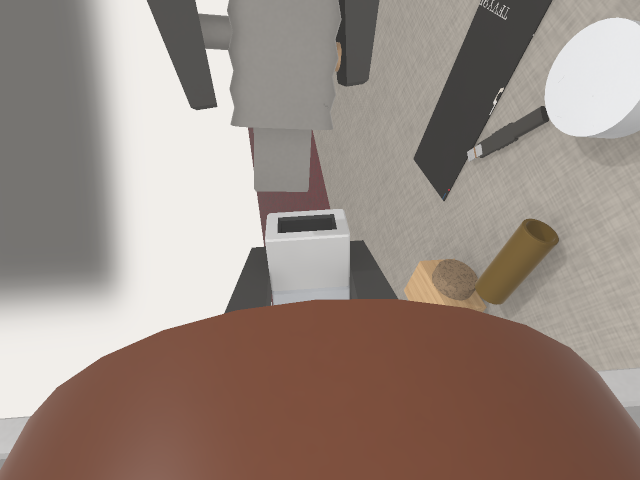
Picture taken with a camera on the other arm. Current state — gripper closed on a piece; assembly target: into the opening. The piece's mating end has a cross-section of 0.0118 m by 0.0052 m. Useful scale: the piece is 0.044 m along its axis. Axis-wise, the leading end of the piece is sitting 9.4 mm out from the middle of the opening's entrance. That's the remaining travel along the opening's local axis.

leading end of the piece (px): [280, 188]
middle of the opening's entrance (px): [306, 223]
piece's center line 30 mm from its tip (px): [283, 38]
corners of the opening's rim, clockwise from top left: [280, 218], [331, 215], [333, 228], [280, 231]
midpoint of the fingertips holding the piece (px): [281, 94]
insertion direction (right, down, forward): [0.03, 0.83, 0.55]
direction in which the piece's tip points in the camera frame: [-0.06, 0.91, 0.40]
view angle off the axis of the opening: 59°
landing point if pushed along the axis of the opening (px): [284, 224]
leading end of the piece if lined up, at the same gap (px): [304, 187]

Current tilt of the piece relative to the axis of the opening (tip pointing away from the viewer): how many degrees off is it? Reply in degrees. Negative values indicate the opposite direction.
-9

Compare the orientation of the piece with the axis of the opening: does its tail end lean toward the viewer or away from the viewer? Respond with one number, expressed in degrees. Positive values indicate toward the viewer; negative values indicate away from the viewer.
-9

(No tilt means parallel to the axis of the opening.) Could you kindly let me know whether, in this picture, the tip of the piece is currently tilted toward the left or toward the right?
The tip is tilted toward the left.

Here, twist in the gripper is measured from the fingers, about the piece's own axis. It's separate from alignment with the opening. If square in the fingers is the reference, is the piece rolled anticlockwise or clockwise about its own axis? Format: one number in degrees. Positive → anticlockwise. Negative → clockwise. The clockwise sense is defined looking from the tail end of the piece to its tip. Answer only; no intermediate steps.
-10

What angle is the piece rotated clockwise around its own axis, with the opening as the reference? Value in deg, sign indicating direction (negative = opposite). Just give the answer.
-5

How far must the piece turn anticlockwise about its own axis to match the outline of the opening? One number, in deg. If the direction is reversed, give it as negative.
-5
